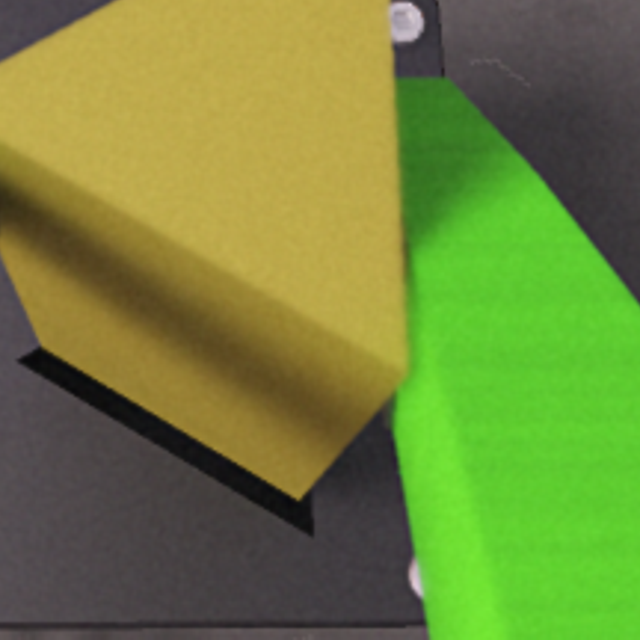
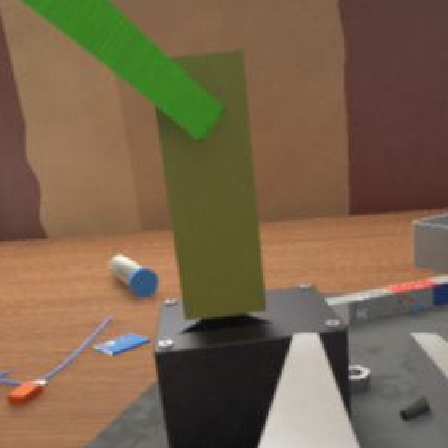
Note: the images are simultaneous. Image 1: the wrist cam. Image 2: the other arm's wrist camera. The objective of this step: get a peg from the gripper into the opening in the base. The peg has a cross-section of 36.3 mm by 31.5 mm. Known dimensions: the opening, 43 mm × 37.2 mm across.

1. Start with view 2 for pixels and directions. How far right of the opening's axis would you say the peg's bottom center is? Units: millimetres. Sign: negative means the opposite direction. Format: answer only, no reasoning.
1

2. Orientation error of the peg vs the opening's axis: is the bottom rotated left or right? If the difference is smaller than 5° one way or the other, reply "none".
none
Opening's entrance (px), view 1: (210, 359)
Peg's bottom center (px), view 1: (210, 346)
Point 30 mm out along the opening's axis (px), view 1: (215, 318)
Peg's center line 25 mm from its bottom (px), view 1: (214, 310)
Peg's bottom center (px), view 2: (224, 309)
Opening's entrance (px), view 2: (224, 320)
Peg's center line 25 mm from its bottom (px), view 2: (218, 255)
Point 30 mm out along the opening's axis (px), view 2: (216, 256)
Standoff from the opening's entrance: 5 mm
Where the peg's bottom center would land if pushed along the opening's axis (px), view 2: (226, 320)
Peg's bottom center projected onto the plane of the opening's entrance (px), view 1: (209, 353)

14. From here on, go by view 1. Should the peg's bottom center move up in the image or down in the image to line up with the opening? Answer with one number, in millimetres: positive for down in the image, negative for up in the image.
1

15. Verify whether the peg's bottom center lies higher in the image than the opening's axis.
Yes

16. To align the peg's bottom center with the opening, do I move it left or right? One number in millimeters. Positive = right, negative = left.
0

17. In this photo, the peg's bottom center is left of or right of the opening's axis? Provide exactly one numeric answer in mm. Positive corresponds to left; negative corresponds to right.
0
